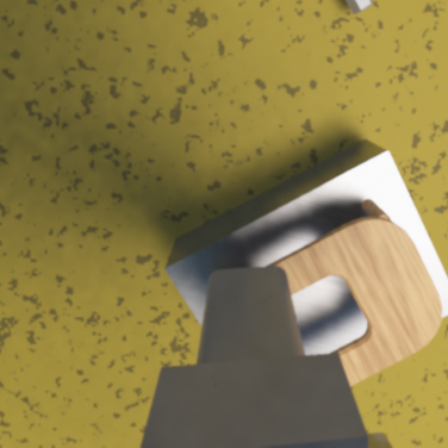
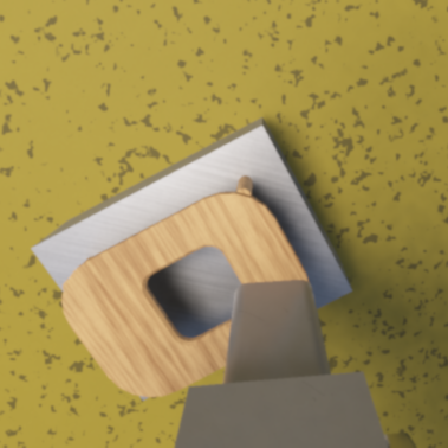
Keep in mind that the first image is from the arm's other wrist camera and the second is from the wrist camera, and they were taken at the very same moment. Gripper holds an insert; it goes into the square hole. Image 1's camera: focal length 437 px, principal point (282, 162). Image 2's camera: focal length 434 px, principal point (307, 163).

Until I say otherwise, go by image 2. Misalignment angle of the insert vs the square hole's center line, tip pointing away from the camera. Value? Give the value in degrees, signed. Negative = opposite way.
0

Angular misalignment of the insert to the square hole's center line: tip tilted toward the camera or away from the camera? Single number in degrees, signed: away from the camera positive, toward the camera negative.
0

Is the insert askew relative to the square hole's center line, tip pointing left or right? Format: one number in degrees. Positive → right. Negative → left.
0

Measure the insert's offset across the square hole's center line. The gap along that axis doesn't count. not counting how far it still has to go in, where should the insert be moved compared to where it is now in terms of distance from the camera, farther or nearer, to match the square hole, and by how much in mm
nearer, 5.0 mm

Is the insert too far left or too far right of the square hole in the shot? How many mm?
Right, 24.4 mm

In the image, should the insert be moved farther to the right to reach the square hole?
No

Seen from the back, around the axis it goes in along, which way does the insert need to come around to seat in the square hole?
Counterclockwise

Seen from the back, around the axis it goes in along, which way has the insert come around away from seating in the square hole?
Clockwise
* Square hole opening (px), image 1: (321, 323)
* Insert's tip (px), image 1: (249, 303)
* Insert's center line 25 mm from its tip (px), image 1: (251, 353)
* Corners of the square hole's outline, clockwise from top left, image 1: (267, 310), (340, 271), (374, 335), (304, 372)
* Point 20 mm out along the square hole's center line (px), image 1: (335, 363)
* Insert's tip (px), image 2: (274, 316)
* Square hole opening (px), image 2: (199, 296)
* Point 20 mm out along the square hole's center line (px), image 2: (188, 334)
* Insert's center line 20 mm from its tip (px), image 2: (276, 356)
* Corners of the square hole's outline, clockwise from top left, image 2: (138, 282), (215, 241), (256, 309), (183, 348)
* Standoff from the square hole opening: 0.1 mm
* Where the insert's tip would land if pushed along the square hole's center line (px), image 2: (274, 316)
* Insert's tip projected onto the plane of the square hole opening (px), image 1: (249, 303)
